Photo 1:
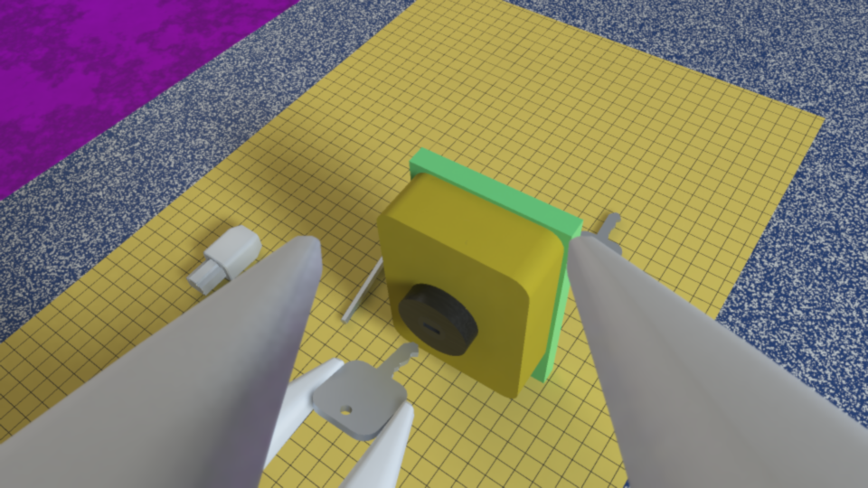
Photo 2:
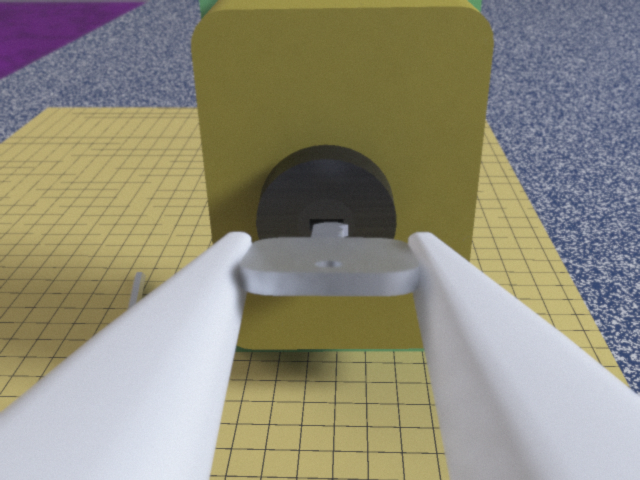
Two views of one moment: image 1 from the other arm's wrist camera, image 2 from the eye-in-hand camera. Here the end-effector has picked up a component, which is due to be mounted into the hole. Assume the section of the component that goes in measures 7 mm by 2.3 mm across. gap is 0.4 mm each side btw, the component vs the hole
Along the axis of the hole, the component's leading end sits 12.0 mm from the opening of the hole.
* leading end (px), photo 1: (415, 345)
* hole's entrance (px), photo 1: (431, 328)
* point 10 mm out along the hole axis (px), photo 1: (416, 347)
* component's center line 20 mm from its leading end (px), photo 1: (383, 376)
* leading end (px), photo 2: (331, 227)
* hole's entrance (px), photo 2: (326, 224)
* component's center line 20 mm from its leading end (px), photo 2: (330, 246)
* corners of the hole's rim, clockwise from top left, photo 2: (309, 219), (343, 218), (343, 230), (309, 230)
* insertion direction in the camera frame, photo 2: [0.01, -0.49, 0.87]
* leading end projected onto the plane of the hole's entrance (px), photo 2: (331, 202)
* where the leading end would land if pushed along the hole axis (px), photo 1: (433, 322)
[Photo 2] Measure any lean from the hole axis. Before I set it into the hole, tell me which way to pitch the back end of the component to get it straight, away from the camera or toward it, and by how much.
Away from the camera by 18°
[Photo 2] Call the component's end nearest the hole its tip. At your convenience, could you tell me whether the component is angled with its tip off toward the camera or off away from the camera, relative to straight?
Away
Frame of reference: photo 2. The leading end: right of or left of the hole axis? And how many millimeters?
1.0 mm right
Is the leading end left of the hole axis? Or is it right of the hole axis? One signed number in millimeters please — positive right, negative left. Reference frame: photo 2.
+1.0
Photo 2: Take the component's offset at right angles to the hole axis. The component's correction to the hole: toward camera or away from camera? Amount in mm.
Away from camera, 5.7 mm.
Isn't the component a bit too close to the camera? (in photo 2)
Yes
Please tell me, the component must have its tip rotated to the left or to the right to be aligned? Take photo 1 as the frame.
To the left.
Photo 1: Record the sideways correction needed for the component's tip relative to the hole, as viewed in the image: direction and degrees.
Left, 7°
